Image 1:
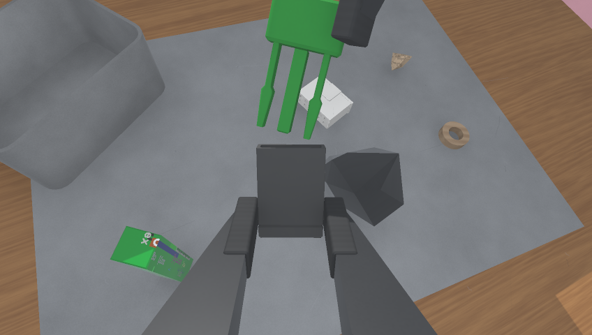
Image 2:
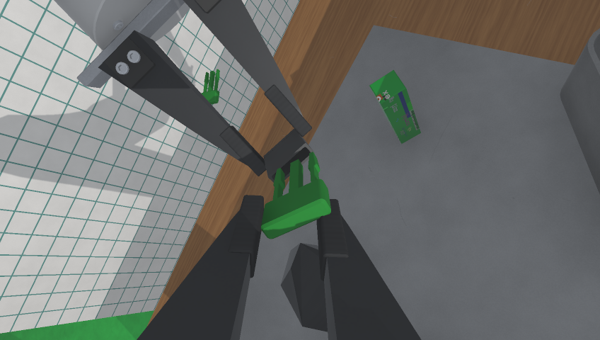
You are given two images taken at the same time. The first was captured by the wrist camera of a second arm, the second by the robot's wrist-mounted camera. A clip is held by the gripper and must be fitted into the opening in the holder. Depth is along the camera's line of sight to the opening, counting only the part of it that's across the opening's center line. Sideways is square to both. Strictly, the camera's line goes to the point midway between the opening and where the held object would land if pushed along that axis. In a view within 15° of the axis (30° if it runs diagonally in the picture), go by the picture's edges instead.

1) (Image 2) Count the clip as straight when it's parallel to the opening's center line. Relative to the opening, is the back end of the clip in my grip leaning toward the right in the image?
No
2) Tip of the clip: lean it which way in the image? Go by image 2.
Left
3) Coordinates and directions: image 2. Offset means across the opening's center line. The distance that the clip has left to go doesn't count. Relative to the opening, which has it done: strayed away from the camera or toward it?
toward
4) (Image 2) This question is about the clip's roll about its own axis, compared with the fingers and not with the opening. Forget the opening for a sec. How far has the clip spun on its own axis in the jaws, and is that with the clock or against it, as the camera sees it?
32 degrees against the clock
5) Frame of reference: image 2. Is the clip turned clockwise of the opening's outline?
Yes.
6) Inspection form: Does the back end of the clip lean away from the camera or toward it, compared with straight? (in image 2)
The back end leans 4° away from the camera.
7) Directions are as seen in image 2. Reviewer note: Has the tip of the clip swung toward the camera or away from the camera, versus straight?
The tip has swung 4° toward the camera.
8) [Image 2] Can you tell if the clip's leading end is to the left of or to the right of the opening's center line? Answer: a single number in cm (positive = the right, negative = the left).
0.25
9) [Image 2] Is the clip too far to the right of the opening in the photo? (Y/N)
Y
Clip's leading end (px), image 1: (283, 132)
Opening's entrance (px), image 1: (291, 146)
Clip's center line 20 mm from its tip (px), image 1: (296, 74)
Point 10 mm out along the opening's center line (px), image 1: (291, 118)
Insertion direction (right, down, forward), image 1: [-0.01, 0.96, 0.28]
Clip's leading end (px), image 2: (296, 164)
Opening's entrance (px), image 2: (291, 165)
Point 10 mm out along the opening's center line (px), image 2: (294, 171)
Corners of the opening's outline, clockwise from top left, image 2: (270, 176), (305, 146), (311, 153), (277, 183)
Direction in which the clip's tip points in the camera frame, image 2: [0.00, -0.48, 0.88]
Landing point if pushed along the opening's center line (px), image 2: (295, 160)
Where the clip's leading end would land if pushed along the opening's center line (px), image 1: (283, 146)
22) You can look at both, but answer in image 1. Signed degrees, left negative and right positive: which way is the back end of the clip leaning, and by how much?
+13°
